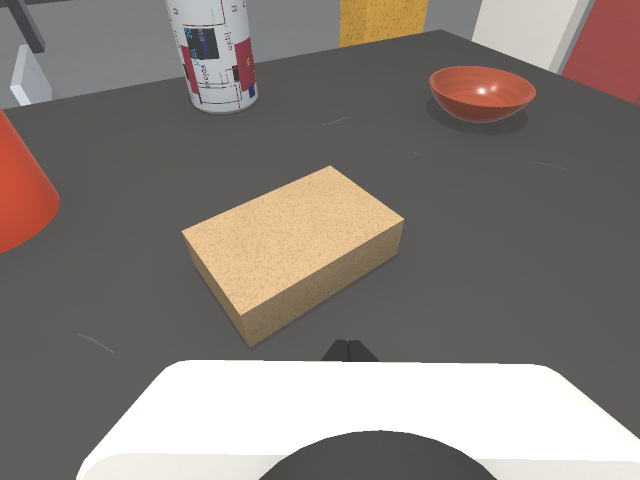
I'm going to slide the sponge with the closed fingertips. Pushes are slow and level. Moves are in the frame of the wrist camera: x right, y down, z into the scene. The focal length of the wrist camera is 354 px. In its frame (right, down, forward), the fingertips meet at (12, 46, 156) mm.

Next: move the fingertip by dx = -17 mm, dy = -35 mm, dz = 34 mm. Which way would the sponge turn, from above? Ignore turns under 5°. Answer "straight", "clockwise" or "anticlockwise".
straight

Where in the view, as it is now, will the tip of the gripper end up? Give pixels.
(310, 261)
